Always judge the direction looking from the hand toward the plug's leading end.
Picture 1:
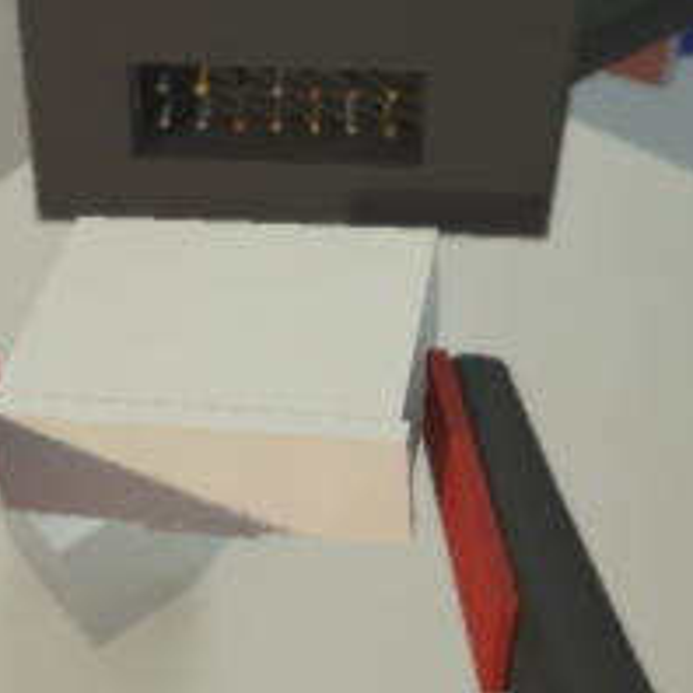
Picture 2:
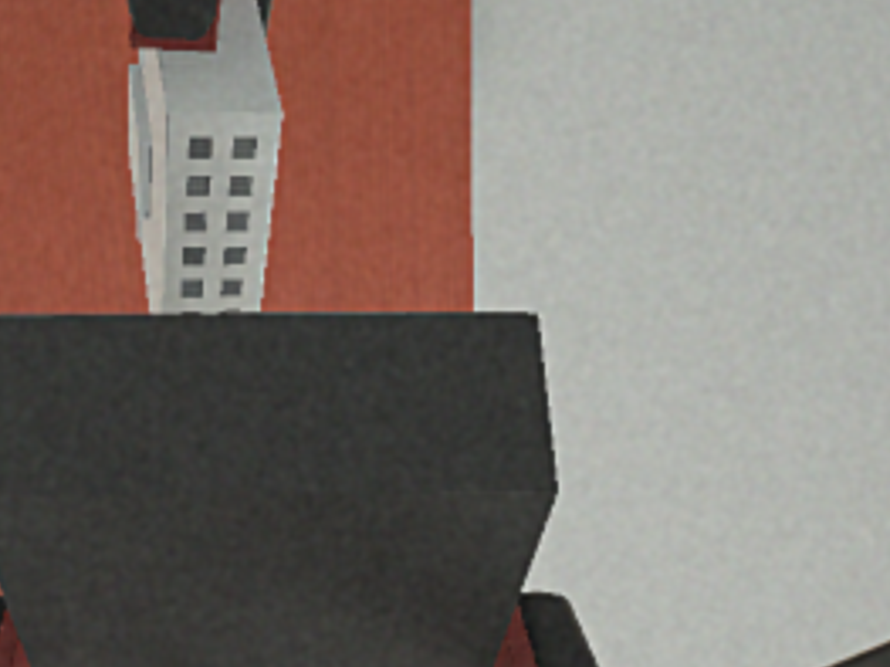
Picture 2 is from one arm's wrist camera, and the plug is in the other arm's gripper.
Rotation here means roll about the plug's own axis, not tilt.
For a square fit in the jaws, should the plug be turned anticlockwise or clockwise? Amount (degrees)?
7° clockwise

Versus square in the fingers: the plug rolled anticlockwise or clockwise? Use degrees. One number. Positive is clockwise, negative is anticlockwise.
-7
